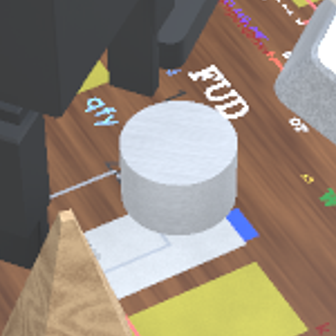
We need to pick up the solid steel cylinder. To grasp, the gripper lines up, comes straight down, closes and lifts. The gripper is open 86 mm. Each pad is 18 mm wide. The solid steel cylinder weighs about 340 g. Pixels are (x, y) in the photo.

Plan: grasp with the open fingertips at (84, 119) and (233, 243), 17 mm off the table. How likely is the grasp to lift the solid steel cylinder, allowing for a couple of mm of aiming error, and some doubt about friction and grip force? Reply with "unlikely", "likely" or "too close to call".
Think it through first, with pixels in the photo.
Way in: clear.
The fingers overlap it by 11 mm from their tips.
Width at the pads: 42 mm
Once gripped, the pads press on it about 15° from head-on.
Weight: about 340 g
Center of mass: (178, 167), 13 mm horizontally from the middle of where it's gripped
The pads can hold that.
Answer: likely
